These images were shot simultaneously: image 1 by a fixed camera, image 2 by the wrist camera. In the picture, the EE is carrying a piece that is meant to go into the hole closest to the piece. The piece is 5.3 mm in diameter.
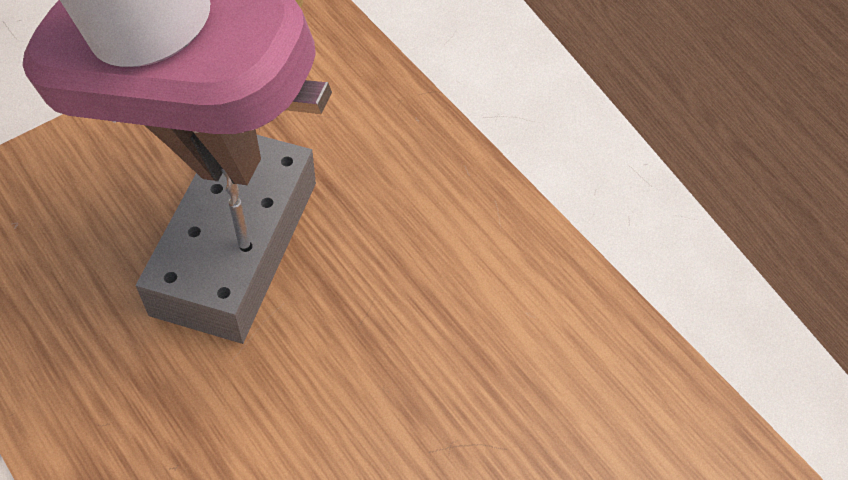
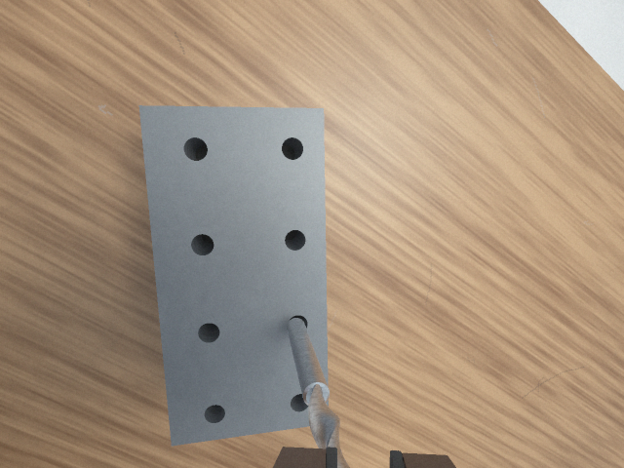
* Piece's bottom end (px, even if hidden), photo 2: (295, 325)
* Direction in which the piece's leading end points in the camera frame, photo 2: [-0.17, -0.15, 0.97]

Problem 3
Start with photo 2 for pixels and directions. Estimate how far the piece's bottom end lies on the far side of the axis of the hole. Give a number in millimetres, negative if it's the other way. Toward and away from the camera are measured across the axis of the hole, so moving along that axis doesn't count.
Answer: 0

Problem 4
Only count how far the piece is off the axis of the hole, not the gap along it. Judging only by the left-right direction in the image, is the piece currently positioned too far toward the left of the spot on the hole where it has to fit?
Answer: Yes
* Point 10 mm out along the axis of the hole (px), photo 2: (302, 340)
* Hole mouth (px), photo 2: (297, 324)
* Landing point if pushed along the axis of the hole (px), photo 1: (244, 245)
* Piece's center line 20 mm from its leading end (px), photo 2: (306, 361)
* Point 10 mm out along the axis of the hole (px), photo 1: (243, 234)
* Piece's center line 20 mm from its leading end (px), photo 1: (238, 219)
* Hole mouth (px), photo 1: (246, 246)
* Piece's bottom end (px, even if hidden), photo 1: (244, 244)
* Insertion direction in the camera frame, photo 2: [-0.17, -0.15, 0.97]
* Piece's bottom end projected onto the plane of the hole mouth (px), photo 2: (295, 324)
